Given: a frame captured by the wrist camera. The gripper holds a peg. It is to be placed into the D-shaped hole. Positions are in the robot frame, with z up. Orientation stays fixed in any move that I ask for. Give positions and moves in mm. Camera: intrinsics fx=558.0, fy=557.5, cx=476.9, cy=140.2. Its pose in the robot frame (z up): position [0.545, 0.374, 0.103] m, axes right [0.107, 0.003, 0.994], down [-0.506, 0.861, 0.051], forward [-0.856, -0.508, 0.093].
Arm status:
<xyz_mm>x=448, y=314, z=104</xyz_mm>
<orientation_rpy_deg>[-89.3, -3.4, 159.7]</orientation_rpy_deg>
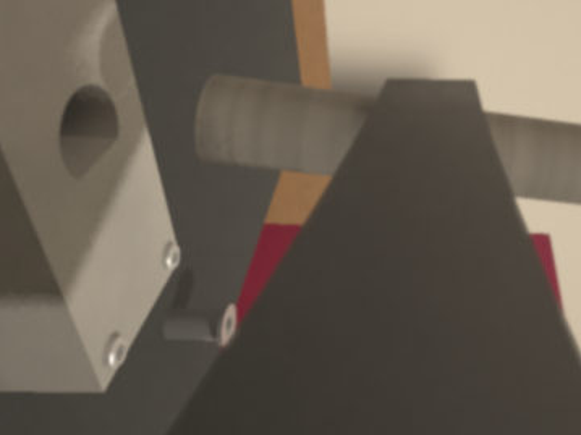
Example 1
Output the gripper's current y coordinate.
314

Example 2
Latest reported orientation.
[-89.3, -3.4, 159.7]

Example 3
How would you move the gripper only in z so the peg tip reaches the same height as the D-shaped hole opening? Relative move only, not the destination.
x=0, y=0, z=-22
